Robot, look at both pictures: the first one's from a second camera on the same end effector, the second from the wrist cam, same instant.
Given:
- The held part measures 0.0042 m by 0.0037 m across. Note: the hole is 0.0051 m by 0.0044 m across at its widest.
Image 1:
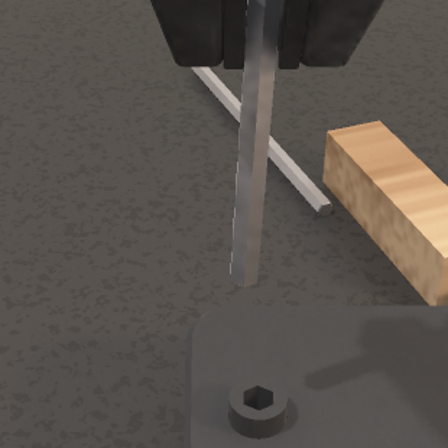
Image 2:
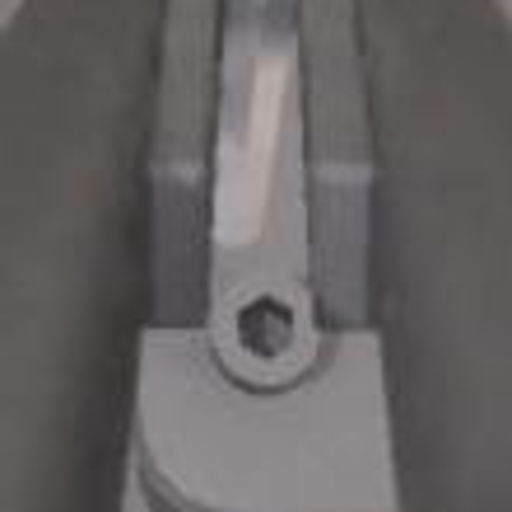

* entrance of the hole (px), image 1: [258, 397]
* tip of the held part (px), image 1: [243, 279]
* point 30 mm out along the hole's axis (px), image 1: [266, 235]
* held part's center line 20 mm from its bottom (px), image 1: [252, 153]
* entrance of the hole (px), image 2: [266, 327]
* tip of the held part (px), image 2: [233, 220]
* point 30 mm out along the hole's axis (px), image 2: [276, 210]
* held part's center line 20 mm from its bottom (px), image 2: [246, 113]
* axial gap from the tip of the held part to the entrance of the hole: 20.9 mm
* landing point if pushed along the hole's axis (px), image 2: [232, 300]
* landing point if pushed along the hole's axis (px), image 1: [239, 387]
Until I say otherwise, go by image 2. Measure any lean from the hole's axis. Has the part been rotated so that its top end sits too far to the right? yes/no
yes
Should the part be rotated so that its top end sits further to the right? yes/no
no
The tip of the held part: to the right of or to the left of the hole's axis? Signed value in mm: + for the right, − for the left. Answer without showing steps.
-2.7
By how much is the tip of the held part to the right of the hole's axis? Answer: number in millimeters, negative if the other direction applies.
-2.7
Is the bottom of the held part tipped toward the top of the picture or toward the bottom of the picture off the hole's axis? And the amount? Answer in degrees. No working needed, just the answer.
1 degree down
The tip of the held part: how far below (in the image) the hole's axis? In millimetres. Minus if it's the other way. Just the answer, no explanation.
-2.0
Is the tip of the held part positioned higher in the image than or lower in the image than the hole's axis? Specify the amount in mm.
2.0 mm higher
